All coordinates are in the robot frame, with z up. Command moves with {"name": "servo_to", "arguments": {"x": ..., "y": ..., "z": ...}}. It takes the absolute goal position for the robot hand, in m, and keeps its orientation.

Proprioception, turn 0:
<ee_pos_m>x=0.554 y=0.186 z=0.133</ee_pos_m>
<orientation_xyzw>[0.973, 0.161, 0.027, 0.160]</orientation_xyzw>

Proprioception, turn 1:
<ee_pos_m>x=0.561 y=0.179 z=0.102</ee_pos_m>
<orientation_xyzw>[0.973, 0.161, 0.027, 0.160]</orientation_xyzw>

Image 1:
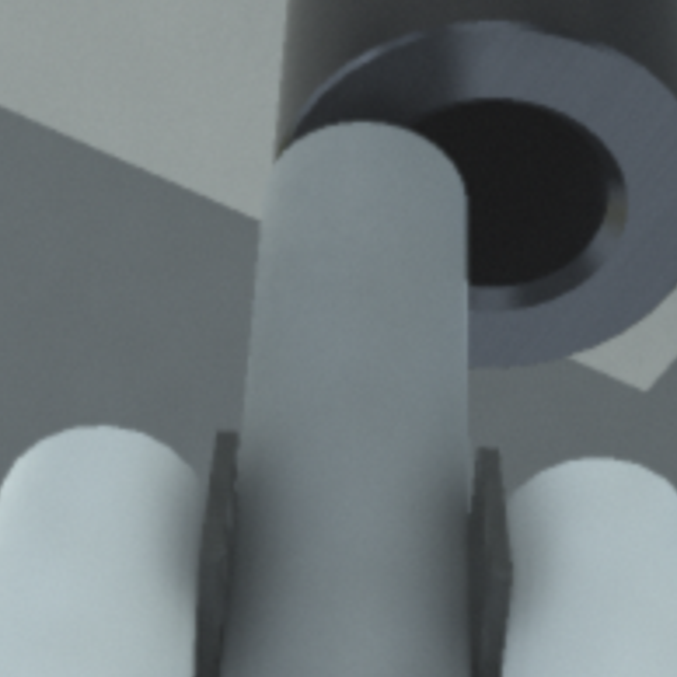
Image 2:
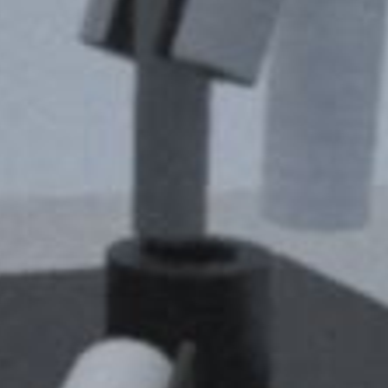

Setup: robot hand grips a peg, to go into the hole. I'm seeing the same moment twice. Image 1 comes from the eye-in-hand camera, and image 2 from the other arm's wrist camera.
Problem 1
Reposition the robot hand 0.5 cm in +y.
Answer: {"name": "servo_to", "arguments": {"x": 0.561, "y": 0.184, "z": 0.102}}
